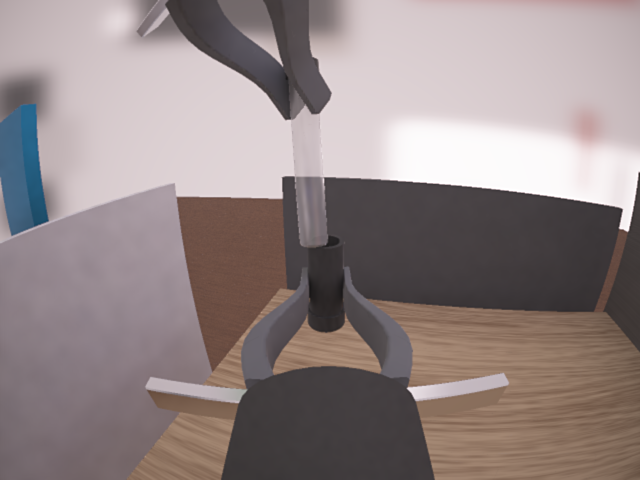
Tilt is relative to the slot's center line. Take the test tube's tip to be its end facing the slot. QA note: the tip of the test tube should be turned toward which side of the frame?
Left
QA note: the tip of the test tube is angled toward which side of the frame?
Right
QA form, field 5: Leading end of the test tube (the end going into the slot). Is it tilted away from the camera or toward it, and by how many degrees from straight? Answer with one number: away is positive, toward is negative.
-9°
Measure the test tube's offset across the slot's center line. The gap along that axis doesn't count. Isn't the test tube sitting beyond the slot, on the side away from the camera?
No
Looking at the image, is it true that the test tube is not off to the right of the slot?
Yes
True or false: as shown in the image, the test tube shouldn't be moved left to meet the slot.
True
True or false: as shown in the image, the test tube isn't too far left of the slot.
False
